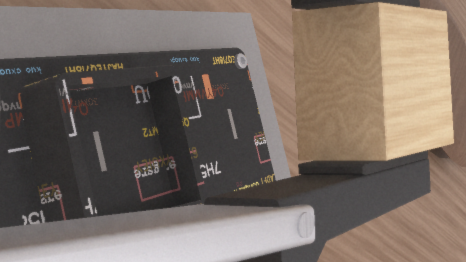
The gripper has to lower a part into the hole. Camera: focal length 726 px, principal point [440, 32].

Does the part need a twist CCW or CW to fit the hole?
It needs a 3° twist CCW.
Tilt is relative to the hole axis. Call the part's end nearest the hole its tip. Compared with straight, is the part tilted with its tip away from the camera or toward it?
It's tilted with its tip away from the camera.
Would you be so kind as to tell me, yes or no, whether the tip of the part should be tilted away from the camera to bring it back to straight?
No
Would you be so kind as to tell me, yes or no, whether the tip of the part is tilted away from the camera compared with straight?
Yes
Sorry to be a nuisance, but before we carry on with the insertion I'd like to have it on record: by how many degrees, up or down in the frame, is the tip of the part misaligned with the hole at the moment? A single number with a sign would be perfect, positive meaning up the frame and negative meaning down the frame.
+11°
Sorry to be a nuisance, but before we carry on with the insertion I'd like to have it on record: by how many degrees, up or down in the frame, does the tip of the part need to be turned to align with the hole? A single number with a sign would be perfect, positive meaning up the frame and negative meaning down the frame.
-11°
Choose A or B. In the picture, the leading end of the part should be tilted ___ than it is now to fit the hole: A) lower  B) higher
A
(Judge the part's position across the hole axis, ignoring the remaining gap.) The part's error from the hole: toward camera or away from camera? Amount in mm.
Away from camera, 14.1 mm.
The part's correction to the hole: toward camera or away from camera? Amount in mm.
Toward camera, 14.1 mm.
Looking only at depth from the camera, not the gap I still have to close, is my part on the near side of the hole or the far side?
It's on the far side.
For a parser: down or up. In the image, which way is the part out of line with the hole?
up
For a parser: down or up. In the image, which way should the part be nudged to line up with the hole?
down
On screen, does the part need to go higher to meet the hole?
No
